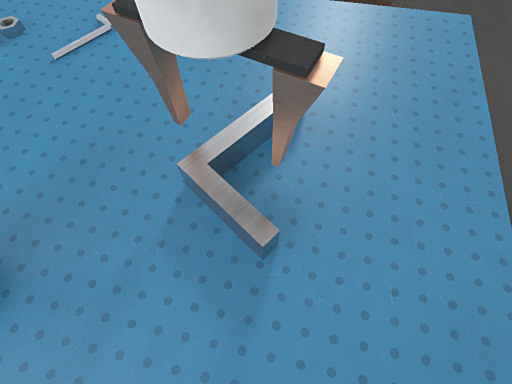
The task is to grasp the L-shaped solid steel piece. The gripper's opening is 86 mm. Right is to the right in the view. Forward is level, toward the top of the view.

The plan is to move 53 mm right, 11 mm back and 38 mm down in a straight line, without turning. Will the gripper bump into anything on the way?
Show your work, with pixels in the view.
Path of the gripper's tip: (229, 138) to (290, 173)
Height above the table: 53 mm to 15 mm
After 32 mm, a finger hits the L-shaped solid steel piece at (210, 141).
Answer: Yes
